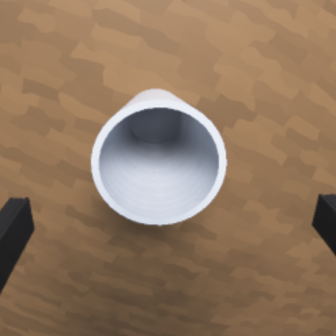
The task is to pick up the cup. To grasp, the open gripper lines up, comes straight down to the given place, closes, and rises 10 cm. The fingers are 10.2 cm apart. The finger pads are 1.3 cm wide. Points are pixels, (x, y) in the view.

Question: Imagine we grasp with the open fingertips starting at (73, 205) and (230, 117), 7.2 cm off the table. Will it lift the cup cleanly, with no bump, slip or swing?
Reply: Yes
